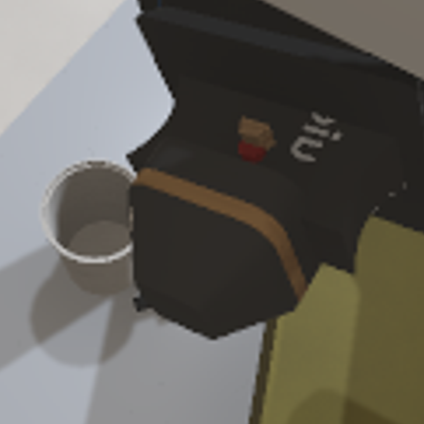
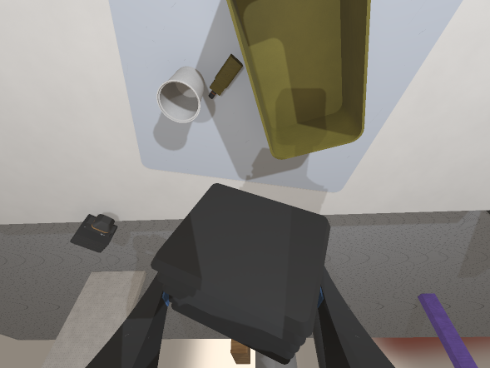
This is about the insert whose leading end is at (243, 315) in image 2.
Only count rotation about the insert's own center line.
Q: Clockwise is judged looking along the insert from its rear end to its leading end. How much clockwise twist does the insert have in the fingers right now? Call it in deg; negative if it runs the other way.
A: +22
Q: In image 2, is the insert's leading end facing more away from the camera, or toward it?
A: Away
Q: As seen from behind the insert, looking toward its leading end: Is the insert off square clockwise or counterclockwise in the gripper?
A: Clockwise
